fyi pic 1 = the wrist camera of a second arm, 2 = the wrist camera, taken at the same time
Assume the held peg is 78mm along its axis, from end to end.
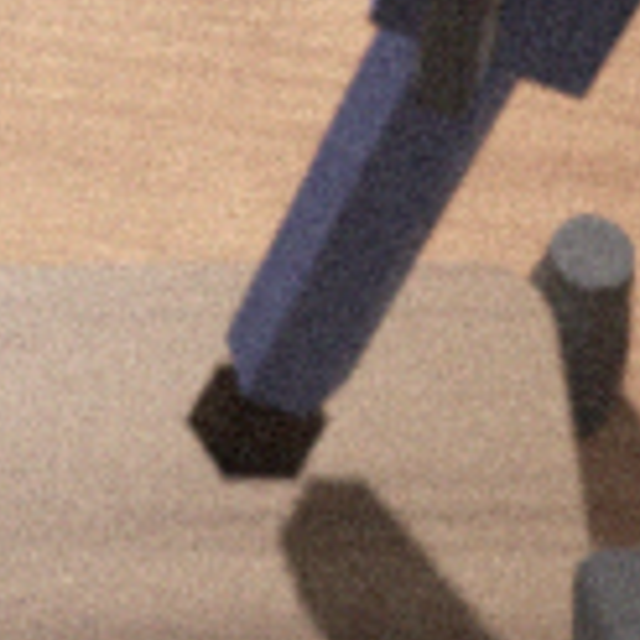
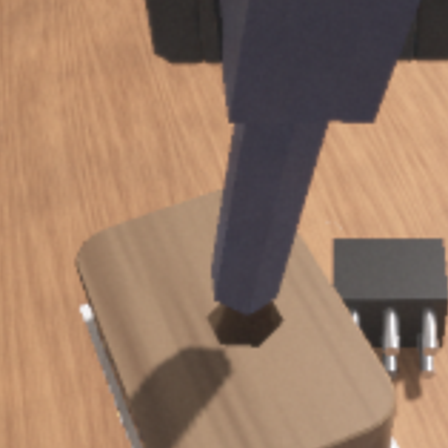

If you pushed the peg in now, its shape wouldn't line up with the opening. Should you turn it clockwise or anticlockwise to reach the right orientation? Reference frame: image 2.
Turn it anticlockwise.

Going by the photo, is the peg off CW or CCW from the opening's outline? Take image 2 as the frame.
It's off 14.8° CW.

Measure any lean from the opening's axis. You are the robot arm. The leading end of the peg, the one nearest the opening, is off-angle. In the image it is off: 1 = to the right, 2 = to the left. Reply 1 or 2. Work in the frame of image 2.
2

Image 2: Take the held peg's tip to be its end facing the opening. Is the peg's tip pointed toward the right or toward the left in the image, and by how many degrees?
Toward the left, 9.9°

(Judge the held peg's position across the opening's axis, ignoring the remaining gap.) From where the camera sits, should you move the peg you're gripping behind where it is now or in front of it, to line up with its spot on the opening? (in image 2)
Behind

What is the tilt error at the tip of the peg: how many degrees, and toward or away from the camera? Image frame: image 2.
13.0° away from the camera

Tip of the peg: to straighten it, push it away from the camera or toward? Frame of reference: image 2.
Toward
